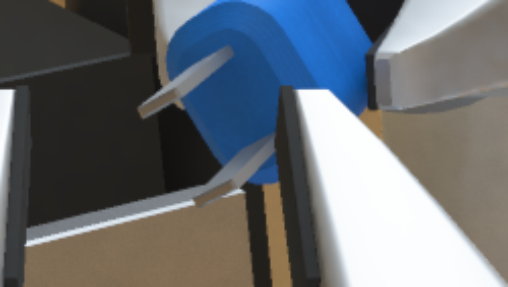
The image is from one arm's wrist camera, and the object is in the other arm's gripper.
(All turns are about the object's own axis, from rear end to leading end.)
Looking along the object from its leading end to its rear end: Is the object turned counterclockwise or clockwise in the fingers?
counterclockwise

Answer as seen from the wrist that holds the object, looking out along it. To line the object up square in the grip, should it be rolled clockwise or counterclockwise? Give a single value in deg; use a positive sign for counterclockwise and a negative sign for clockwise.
28

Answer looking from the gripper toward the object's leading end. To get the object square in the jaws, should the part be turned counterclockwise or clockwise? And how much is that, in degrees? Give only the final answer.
counterclockwise, 28 degrees

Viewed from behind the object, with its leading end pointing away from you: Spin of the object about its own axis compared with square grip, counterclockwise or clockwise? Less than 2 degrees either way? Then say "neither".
clockwise
